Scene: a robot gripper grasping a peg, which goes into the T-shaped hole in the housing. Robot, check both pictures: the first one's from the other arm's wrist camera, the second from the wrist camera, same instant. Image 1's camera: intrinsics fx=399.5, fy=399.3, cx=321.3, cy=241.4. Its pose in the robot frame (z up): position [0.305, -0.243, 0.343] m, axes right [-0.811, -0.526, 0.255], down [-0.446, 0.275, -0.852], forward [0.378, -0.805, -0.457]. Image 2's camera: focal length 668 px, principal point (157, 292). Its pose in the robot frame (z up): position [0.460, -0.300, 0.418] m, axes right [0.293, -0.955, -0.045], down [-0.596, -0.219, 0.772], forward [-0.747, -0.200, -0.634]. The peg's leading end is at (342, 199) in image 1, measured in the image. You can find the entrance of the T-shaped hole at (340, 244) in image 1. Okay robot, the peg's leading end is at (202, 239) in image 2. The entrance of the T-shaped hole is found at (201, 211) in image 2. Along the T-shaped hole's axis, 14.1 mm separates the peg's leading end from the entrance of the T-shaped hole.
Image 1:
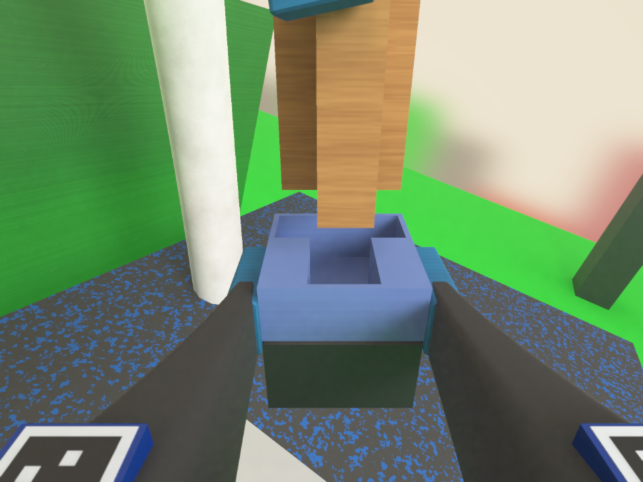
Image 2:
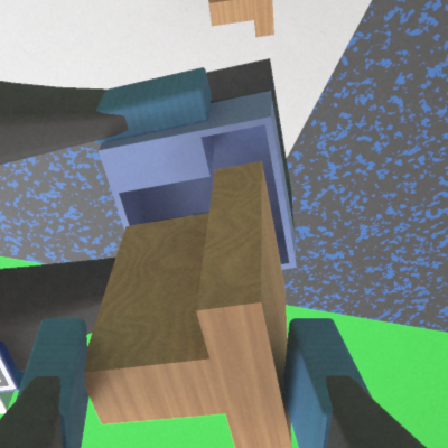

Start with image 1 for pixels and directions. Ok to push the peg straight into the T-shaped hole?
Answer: Yes. It's lined up and straight, so push it straight in.
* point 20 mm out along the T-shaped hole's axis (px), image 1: (342, 181)
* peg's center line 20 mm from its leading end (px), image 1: (344, 127)
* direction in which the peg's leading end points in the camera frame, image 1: [0.00, 0.87, 0.49]
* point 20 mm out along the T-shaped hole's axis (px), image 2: (194, 252)
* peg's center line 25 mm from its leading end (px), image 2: (193, 299)
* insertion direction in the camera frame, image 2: [0.13, -0.59, 0.80]
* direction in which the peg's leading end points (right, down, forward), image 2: [0.13, -0.59, 0.80]
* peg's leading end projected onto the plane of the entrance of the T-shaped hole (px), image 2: (206, 210)
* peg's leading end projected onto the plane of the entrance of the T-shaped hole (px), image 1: (341, 242)

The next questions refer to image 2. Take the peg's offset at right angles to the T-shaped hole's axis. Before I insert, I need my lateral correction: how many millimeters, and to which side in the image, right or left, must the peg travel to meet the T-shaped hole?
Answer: 1.3 mm, left
